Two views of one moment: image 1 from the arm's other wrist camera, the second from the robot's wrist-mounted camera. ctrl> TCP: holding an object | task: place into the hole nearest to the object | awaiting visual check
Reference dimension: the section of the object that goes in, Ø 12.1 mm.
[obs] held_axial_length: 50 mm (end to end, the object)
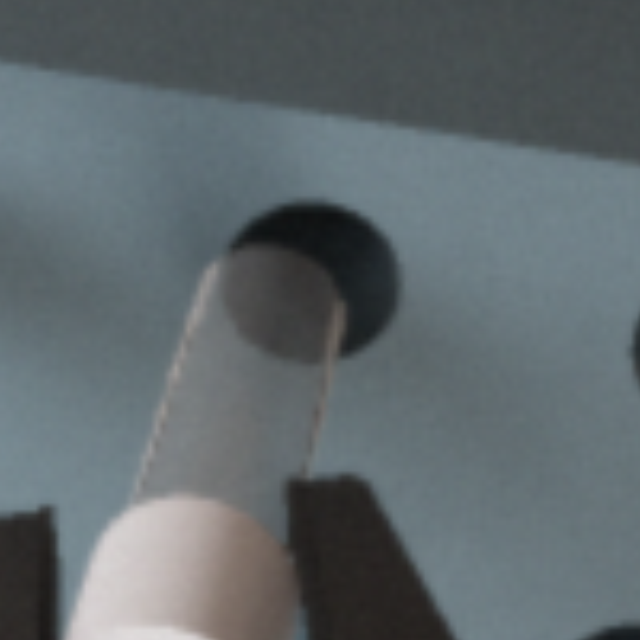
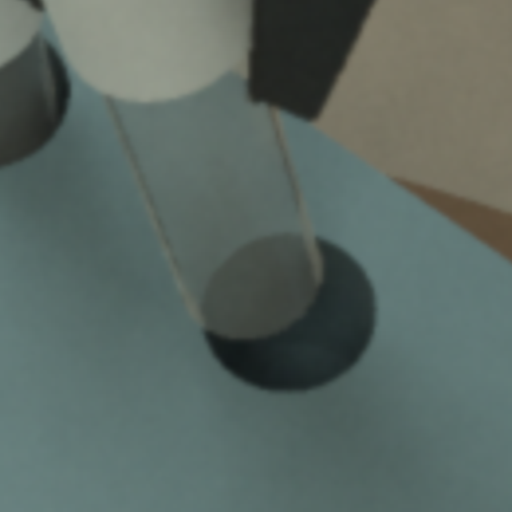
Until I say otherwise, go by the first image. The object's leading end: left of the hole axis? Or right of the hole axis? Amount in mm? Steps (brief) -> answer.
Leading end at (271, 305), hole at (310, 283)
Gap along the axis ≈ 3.0 mm
Pushed straight in, it lands at (271, 285)
Its miss has a component of 39.3 px left
Scale that way ≈ 12.08 px/mm
Offset = 39.3 / 12.08 = 3.3 mm
Final answer: 3.3 mm left

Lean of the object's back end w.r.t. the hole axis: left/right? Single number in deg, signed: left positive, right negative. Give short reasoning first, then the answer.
Leading end at (271, 305)
30 mm back along its center line: (211, 529)
If it were straight, that would be at (276, 530)
The difference has a component of 65.4 px left
At about 14.19 px/mm, that's 65.4 / 14.19 = 4.6 mm
Its back end leans asin(4.6 / 30) = 9° that way, so its leading end points right
Final answer: 9

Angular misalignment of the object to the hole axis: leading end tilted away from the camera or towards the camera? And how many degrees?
0°
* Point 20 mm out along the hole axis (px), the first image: (317, 421)
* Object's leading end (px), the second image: (253, 281)
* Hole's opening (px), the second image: (288, 312)
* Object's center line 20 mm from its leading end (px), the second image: (207, 148)
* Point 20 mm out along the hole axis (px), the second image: (282, 196)
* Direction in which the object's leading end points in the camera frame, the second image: [0.21, 0.36, 0.91]
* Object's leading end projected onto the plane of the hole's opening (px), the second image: (254, 298)
